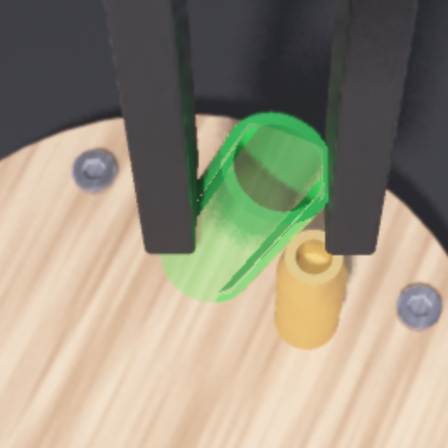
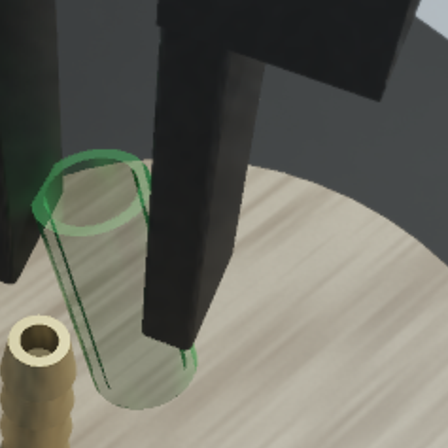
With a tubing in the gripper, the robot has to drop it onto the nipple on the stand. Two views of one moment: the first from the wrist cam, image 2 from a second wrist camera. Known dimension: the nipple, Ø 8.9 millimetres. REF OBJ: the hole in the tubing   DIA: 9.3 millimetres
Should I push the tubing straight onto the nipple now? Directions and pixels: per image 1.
No. Tilt the tubing's tail end 16.8° to the left, pivoting on its leading end. Shift the tubing 12 mm to the right. Then slide it straight on.
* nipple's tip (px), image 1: [313, 256]
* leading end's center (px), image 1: [208, 255]
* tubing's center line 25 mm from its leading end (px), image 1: [271, 176]
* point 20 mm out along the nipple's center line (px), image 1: [321, 193]
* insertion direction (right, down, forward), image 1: [-0.05, 0.32, 0.95]
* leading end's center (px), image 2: [145, 367]
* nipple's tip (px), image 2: [39, 340]
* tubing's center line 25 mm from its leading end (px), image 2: [96, 208]
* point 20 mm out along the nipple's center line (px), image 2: [43, 229]
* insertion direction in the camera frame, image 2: [-0.10, 0.56, 0.82]
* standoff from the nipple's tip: 2 mm
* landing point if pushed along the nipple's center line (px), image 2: [143, 376]
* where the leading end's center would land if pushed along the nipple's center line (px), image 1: [208, 260]
